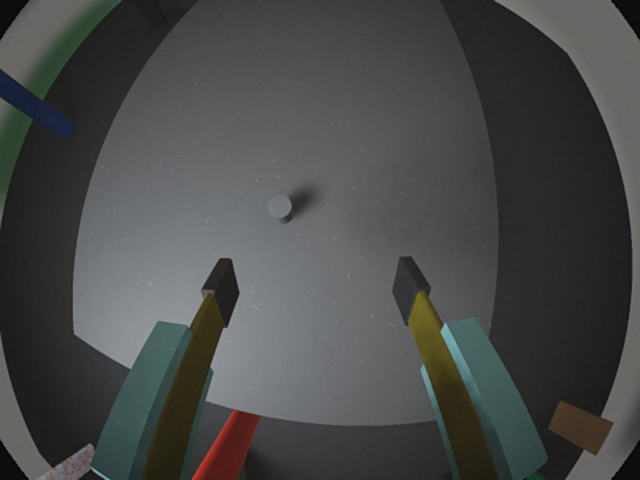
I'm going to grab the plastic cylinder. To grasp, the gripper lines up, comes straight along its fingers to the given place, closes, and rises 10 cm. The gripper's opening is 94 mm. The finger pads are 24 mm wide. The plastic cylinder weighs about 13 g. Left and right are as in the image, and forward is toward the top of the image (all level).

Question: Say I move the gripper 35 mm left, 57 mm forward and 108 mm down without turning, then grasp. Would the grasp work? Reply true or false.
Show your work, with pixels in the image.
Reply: Open fingertips: [240, 220] and [327, 218]
Their height above the table: 14 mm
Way in: clear.
The fingers overlap it by 15 mm from their tips.
Width at the pads: 23 mm
Once gripped, the pads press on it head-on.
Weight: about 13 g
Center of mass: [281, 210]
The pads can hold that.
Answer: true
